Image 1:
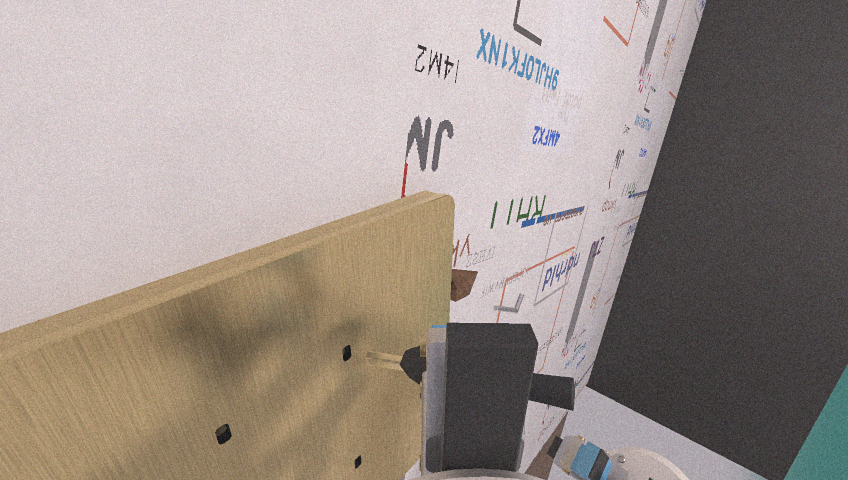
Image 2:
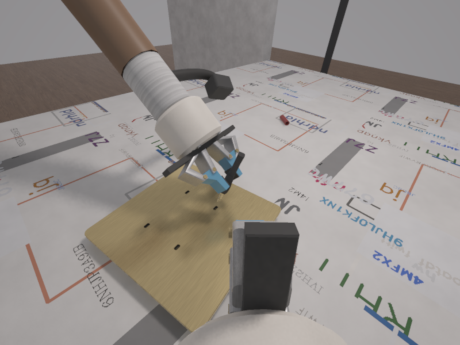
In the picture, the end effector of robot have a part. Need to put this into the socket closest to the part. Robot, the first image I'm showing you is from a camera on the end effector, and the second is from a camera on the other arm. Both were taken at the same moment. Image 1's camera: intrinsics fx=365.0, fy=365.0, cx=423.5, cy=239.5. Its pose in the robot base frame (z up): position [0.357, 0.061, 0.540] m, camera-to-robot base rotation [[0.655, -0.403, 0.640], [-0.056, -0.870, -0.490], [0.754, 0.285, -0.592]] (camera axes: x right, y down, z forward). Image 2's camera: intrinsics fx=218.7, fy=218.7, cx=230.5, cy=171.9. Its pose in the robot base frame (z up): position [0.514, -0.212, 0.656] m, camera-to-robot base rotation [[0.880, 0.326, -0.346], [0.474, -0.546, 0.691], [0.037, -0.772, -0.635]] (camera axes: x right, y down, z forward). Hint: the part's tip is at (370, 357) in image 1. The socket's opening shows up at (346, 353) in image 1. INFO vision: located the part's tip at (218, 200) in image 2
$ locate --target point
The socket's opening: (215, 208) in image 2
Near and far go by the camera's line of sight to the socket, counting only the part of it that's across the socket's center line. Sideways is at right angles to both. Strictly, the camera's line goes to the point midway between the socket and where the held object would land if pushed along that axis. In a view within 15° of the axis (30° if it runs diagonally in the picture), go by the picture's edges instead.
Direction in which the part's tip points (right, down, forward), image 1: [-0.88, 0.01, 0.47]
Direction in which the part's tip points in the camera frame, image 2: [-0.37, 0.74, 0.56]
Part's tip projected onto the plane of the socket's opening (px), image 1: (350, 343)
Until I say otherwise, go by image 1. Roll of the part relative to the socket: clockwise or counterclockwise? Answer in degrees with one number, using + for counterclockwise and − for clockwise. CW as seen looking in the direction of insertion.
24
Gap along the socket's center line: 12.4 mm
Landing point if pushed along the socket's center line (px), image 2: (218, 206)
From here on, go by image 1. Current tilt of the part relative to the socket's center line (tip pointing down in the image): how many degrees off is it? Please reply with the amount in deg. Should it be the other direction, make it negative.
19
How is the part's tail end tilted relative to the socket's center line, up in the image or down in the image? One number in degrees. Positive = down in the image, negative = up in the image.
-19
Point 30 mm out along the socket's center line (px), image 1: (399, 392)
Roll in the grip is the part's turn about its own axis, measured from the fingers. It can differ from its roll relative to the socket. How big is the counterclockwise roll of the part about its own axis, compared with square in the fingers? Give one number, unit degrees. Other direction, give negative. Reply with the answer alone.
22
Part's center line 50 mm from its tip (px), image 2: (233, 170)
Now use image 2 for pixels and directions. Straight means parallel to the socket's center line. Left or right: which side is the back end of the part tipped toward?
Right
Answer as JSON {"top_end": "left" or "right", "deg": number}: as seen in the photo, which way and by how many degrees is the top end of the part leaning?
{"top_end": "right", "deg": 20}
